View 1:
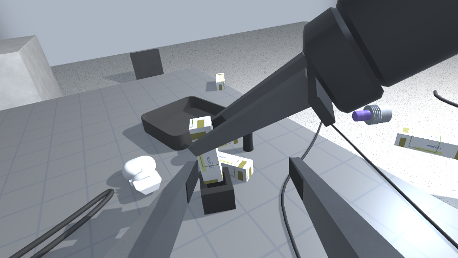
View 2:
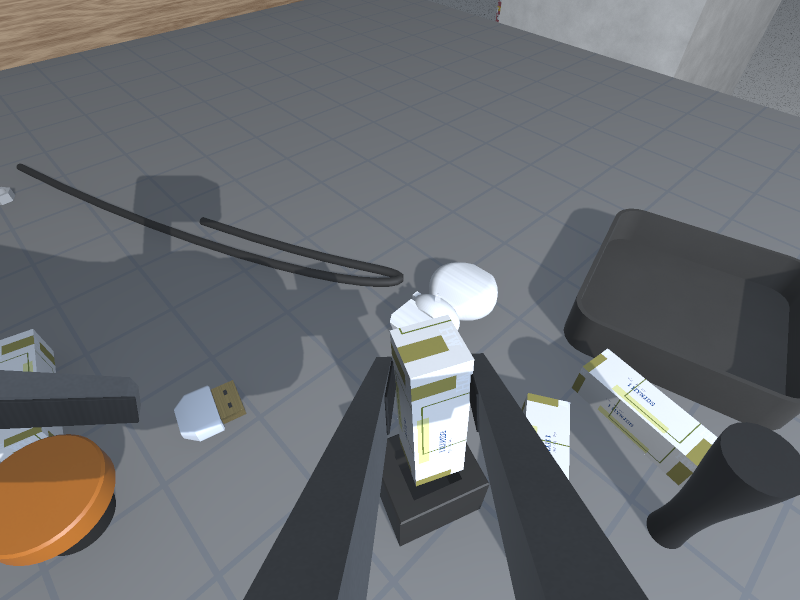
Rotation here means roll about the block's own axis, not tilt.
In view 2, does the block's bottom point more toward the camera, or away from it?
away
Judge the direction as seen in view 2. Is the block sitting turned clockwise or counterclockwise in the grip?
counterclockwise
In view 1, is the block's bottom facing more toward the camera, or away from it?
away
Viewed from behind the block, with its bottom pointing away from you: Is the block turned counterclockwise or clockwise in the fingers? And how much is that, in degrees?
19° counterclockwise
